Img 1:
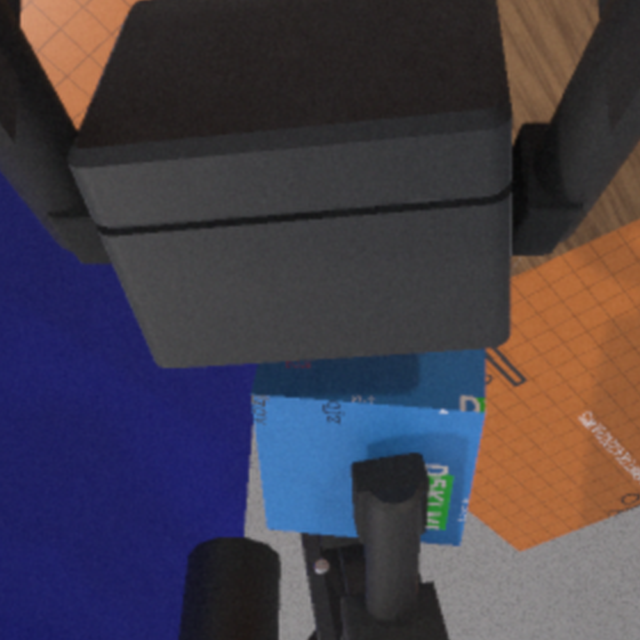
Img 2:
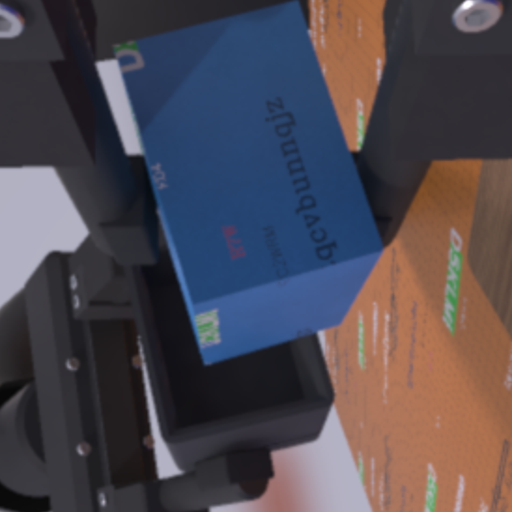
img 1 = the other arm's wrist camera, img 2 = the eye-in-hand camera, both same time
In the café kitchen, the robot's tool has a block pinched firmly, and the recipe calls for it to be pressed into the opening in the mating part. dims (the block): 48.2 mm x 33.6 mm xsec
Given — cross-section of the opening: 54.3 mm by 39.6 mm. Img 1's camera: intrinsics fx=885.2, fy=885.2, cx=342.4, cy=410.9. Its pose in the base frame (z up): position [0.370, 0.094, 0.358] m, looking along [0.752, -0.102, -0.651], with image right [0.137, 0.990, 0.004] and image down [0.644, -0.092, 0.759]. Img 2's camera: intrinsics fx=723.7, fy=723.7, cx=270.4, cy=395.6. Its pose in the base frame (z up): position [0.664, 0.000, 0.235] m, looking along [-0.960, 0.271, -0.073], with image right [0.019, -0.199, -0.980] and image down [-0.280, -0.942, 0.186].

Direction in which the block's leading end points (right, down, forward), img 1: [0.00, -0.65, -0.76]
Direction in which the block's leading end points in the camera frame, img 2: [-0.05, 0.15, 0.99]
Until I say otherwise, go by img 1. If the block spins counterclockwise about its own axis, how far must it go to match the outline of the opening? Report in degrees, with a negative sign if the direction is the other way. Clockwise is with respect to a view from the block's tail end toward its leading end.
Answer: -3.3
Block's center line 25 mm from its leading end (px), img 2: [244, 208]
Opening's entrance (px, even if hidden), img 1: [333, 265]
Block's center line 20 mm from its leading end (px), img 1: [371, 405]
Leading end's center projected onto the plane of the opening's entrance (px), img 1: [357, 241]
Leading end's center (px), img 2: [243, 251]
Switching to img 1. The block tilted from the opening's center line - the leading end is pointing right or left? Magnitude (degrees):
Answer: 7.8 deg right
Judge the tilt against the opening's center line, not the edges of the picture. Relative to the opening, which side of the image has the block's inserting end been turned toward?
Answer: Right
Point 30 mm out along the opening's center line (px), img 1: [354, 372]
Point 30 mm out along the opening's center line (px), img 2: [220, 270]
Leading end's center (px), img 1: [373, 345]
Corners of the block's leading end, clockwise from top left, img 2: [148, 178], [280, 142], [340, 325], [204, 365]
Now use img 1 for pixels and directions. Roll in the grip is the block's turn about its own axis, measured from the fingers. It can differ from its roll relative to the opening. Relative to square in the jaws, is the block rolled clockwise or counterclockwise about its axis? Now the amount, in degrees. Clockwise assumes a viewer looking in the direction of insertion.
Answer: 15.6 deg counterclockwise
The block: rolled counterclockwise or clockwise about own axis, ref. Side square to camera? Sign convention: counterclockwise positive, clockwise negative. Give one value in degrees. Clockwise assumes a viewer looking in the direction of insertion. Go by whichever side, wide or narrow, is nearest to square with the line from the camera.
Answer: 3.1
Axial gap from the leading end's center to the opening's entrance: 28.9 mm
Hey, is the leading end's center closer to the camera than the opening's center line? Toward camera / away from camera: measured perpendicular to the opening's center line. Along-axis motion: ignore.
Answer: No
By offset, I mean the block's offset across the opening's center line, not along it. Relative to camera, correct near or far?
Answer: Near
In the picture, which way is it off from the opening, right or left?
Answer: right
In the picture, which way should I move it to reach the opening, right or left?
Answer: left
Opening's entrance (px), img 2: [224, 318]
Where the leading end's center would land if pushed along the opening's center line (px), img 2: [244, 300]
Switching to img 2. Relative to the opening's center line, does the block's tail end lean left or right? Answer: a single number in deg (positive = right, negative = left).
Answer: 0.8
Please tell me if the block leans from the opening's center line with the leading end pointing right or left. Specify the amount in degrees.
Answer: 0.8 deg left
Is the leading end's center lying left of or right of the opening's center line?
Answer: Right
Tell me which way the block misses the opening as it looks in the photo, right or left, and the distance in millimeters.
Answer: Right, 5.8 millimeters
